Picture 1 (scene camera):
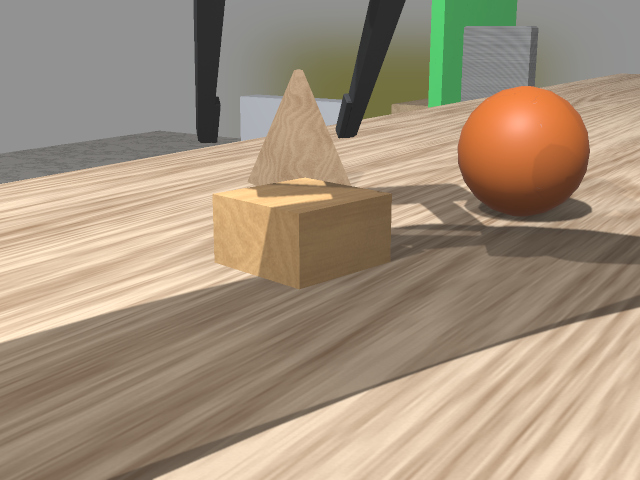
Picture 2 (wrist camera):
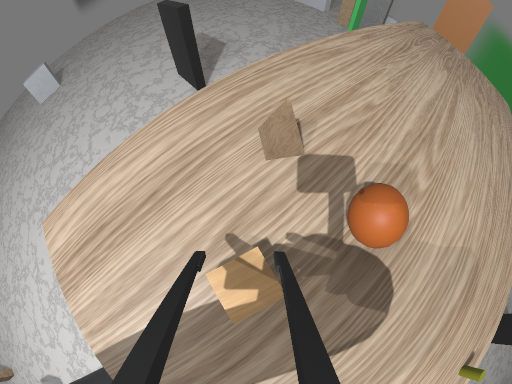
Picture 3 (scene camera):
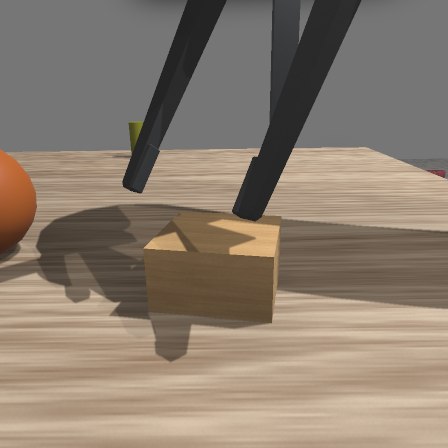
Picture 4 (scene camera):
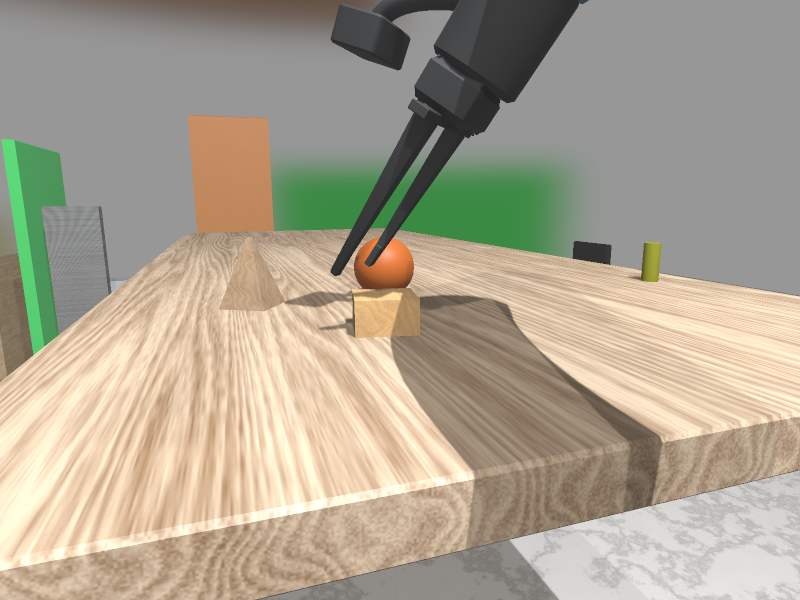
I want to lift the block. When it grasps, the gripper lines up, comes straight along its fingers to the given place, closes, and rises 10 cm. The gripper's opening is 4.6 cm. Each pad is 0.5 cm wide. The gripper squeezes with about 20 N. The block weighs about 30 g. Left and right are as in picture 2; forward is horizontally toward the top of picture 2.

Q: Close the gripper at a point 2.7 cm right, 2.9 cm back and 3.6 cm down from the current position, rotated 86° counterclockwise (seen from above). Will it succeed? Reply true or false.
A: false
